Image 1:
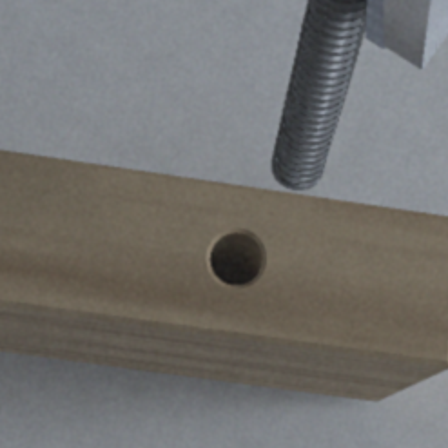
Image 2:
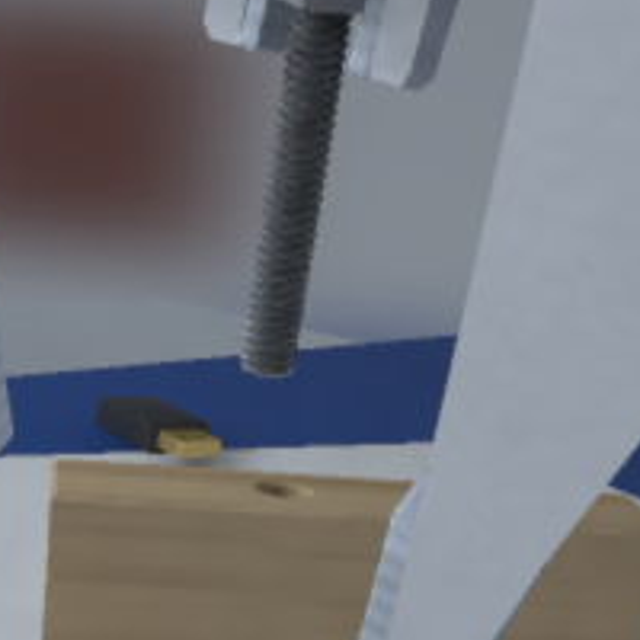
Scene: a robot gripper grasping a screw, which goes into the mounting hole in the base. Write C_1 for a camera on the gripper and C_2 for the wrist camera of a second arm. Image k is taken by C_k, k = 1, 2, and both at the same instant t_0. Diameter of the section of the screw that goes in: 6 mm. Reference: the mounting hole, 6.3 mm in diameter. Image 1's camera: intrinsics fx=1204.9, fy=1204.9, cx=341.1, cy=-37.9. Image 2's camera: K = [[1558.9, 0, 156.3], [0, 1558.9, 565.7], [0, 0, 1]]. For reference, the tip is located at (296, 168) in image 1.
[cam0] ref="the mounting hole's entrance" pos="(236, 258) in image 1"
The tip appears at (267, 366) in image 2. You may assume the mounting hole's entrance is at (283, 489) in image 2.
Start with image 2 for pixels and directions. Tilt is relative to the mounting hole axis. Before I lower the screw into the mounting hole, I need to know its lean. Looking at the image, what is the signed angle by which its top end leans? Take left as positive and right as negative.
-3°
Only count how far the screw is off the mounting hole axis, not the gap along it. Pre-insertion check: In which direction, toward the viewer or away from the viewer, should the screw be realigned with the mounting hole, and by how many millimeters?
Away from the viewer, 8 mm
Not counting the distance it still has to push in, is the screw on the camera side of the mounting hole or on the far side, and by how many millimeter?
On the camera side, 8 mm.
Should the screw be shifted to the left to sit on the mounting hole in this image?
No
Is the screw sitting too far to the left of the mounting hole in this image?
Yes
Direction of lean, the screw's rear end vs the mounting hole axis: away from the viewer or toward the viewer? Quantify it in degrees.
toward, 16°
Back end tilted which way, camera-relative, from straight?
Toward the camera.
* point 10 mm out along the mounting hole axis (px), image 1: (243, 241)
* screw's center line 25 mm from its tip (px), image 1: (333, 29)
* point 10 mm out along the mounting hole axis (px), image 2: (292, 404)
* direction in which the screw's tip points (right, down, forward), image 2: [-0.10, 0.82, 0.56]
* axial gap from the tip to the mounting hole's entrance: 0.015 m
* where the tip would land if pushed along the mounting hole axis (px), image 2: (253, 504)
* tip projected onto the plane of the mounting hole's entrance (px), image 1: (281, 201)
